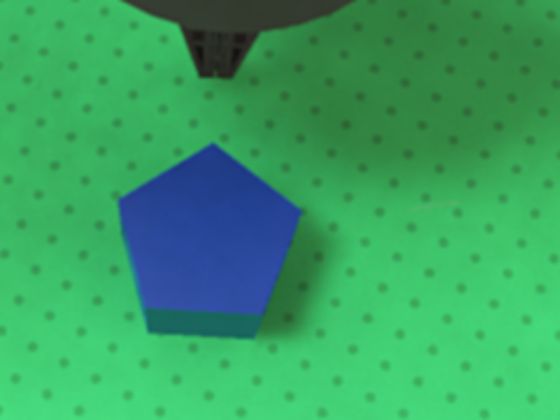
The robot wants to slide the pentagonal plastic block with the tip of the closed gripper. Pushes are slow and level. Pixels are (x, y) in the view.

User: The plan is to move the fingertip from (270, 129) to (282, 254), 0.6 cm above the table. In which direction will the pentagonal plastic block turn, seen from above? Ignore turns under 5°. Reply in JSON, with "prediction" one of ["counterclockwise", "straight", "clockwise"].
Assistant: {"prediction": "clockwise"}
